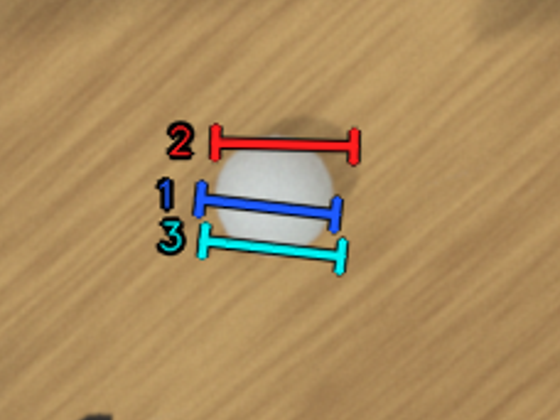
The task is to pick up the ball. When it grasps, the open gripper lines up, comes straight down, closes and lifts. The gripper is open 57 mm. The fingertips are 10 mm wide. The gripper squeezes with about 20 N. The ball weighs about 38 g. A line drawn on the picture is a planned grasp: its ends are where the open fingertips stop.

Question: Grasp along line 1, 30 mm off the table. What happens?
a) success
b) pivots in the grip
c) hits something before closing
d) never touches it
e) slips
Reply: a
